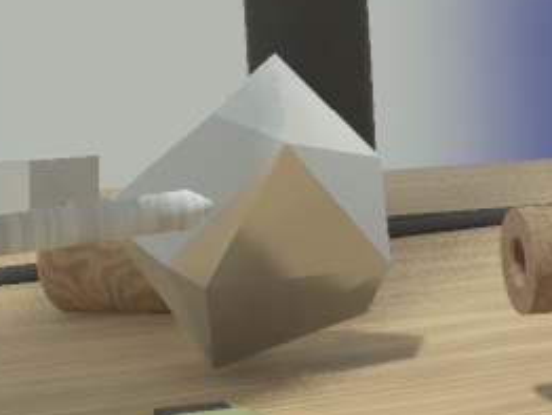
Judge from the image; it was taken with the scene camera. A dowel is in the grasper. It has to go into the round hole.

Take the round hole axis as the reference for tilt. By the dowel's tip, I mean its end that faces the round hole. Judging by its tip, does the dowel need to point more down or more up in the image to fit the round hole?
down
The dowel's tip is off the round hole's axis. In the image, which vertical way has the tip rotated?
Up
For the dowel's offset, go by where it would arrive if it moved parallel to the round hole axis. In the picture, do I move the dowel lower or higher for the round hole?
Move it lower in the picture.
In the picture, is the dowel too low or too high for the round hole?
It's too high in the picture.
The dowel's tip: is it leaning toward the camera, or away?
away
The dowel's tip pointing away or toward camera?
away
